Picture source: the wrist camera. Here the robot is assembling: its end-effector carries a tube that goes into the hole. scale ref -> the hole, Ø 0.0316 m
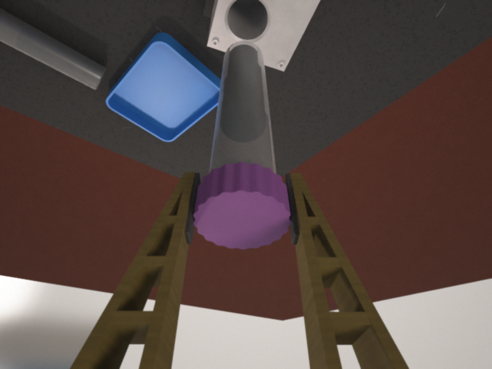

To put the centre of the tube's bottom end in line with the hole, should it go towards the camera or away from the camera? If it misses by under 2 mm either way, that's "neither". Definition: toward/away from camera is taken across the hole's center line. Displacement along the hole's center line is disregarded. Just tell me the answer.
towards
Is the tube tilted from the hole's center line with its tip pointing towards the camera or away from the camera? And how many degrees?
9° away
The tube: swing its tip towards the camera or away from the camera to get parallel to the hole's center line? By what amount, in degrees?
9° towards
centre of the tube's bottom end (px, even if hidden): [243, 61]
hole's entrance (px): [247, 20]
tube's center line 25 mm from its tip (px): [243, 77]
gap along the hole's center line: 43.9 mm
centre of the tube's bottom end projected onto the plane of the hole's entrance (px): [244, 29]
